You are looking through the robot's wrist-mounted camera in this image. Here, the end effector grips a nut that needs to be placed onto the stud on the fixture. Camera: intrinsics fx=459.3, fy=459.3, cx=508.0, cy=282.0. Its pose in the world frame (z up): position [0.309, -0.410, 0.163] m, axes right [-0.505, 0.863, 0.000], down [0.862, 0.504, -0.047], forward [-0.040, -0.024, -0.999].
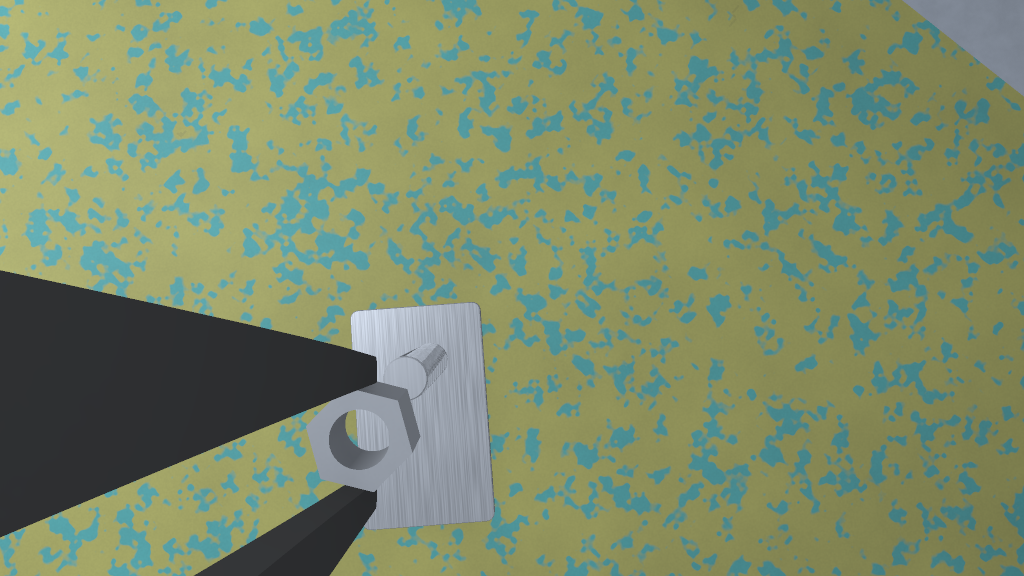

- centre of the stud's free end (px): x=405, y=378
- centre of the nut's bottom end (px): x=372, y=424
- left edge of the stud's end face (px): x=383, y=378
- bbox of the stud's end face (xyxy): [383, 356, 427, 401]
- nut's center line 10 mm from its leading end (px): x=359, y=439
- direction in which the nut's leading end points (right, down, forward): [-0.03, 0.00, 1.00]
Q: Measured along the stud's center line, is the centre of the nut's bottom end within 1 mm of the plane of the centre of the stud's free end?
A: no
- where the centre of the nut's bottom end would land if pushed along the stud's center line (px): x=390, y=408
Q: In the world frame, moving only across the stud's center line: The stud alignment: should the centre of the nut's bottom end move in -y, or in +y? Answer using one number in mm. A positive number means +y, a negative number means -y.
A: -0.5
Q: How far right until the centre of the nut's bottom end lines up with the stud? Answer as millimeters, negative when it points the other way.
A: 3.9
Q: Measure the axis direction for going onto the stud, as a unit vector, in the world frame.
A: [0.00, 0.00, -1.00]
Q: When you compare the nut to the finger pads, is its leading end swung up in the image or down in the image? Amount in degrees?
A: up, 0.3 deg
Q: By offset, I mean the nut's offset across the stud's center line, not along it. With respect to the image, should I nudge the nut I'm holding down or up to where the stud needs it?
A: up
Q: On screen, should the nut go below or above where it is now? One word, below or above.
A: above
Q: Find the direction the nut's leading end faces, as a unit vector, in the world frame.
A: [-0.03, -0.05, -1.00]
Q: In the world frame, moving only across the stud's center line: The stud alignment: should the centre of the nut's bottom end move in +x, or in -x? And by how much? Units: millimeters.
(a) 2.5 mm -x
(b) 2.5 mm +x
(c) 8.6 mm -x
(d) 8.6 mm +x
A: c
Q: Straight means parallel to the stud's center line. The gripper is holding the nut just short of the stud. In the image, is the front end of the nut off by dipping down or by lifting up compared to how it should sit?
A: up
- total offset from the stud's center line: 8.6 mm
